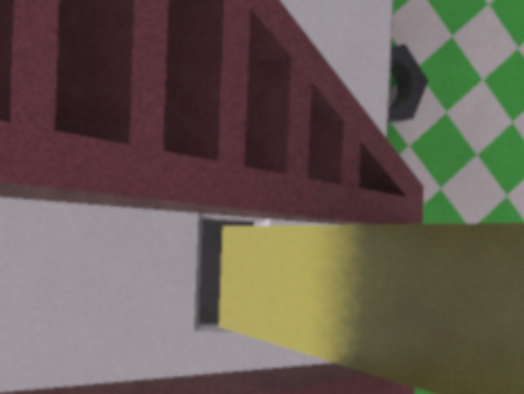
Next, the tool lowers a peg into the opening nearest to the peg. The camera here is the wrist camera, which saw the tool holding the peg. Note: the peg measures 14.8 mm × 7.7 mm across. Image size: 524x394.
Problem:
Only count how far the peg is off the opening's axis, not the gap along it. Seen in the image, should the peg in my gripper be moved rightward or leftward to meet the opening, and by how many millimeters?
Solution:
Rightward, 1.0 mm
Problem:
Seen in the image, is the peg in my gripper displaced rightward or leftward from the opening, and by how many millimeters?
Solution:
Leftward, 1.0 mm
